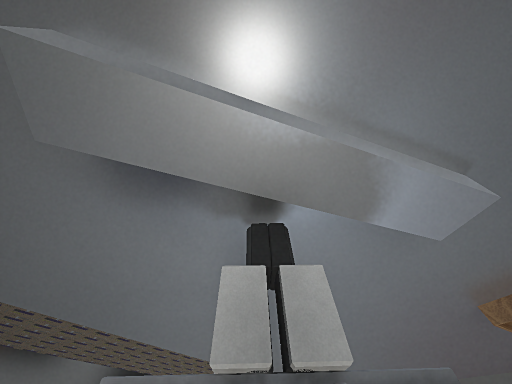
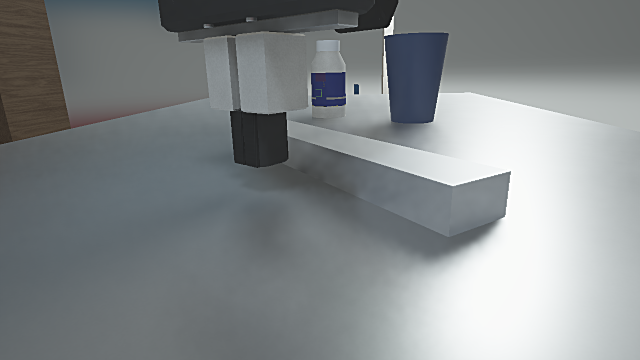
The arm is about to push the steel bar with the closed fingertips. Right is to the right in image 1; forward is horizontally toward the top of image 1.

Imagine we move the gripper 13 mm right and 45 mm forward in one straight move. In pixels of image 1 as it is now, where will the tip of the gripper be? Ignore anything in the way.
[295, 177]

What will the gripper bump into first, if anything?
The steel bar
